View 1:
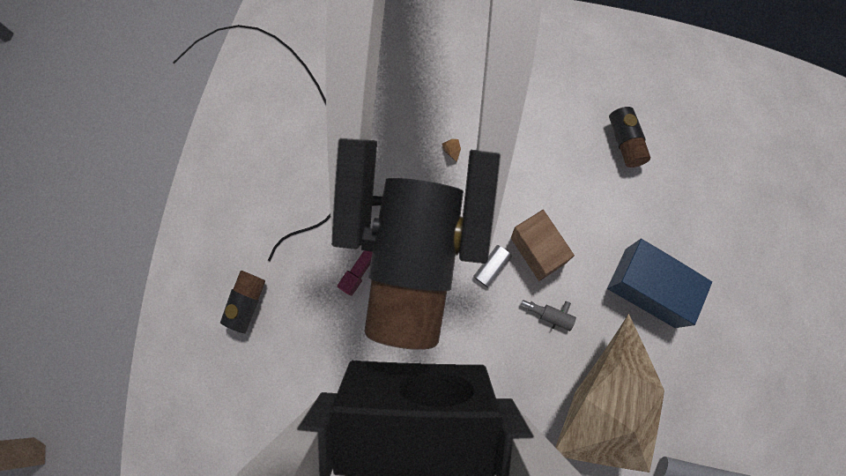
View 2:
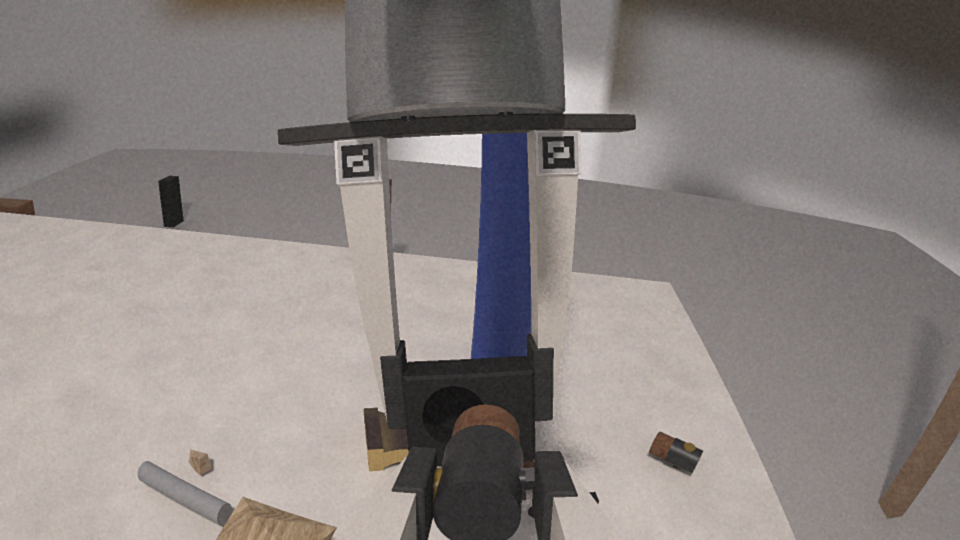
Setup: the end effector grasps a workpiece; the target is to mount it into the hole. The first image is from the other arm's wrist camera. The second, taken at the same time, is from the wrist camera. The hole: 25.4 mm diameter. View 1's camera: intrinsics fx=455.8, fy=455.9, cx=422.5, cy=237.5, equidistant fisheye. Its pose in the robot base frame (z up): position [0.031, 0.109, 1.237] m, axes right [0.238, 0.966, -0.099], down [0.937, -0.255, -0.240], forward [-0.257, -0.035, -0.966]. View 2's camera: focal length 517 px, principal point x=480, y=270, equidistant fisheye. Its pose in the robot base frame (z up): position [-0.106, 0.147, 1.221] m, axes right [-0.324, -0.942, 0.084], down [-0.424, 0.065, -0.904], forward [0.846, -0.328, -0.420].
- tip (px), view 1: x=401, y=339
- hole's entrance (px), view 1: x=436, y=388
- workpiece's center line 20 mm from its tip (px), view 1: x=410, y=278
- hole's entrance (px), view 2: x=454, y=416
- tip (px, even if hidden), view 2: x=486, y=432
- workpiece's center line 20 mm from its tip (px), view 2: x=483, y=461
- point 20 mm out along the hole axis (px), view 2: x=453, y=435
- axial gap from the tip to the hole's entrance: 17 mm
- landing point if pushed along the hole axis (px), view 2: x=484, y=416
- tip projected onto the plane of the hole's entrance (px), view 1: x=400, y=386

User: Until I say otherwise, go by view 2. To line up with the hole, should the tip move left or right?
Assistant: left

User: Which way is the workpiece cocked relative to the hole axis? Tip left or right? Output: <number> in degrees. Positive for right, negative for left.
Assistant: 6.9

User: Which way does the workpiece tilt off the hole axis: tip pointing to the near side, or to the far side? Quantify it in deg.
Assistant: 6.9° to the near side

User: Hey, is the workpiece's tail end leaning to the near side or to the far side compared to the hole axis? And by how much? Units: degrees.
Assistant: 6.9° to the far side
